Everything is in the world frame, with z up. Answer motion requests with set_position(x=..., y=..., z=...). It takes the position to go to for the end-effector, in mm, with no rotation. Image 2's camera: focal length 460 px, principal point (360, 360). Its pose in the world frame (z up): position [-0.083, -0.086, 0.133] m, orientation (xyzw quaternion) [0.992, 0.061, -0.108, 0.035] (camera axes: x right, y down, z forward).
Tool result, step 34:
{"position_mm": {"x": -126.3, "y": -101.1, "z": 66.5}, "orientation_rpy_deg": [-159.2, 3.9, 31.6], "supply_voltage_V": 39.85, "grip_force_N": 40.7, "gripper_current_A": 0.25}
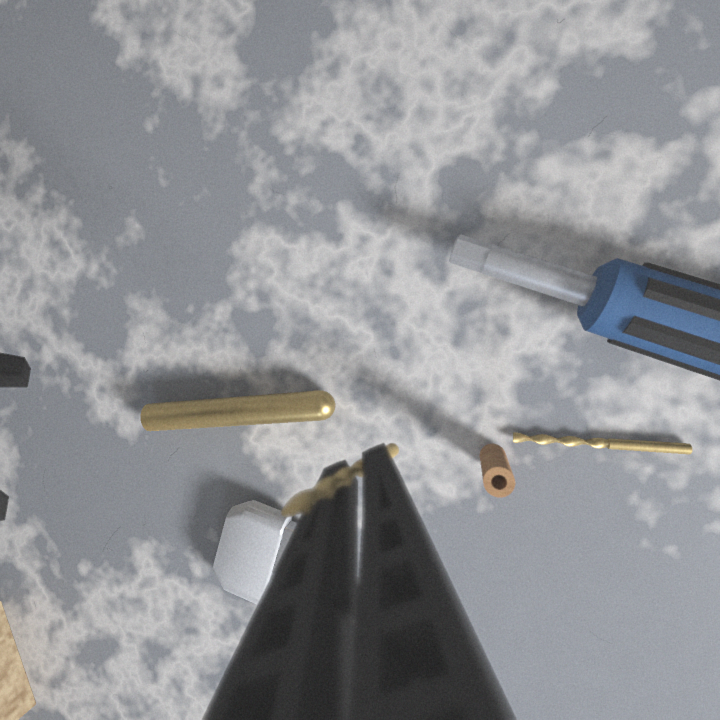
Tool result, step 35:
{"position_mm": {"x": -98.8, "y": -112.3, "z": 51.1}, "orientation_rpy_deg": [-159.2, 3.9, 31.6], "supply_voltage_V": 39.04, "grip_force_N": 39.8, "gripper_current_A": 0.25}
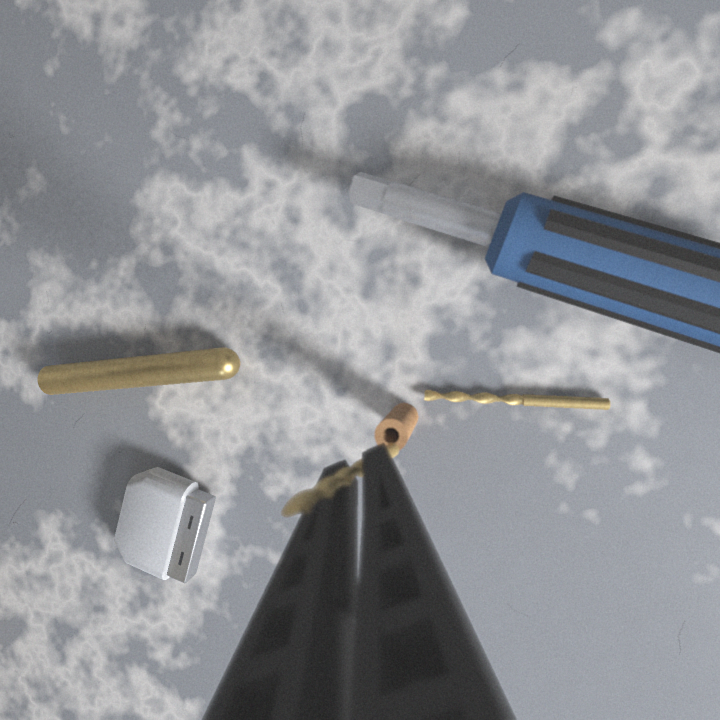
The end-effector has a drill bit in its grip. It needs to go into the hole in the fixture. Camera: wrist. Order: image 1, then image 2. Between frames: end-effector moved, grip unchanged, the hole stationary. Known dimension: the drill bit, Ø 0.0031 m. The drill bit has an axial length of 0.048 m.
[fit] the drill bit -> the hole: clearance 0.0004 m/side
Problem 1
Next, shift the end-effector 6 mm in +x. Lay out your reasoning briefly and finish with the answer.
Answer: Now at {"x": -98.8, "y": -112.3, "z": 51.1}
Move by {"x": 6.0, "y": 0.0, "z": 0.0}
x: -98.8 + 6.0 = -92.8
y: -112.3 + 0.0 = -112.3
z: 51.1 + 0.0 = 51.1
Answer: set_position(x=-92.8, y=-112.3, z=51.1)
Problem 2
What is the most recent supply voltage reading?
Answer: 39.04 V
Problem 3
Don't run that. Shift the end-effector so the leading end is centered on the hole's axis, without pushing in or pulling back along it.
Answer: set_position(x=-100.1, y=-110.2, z=51.1)
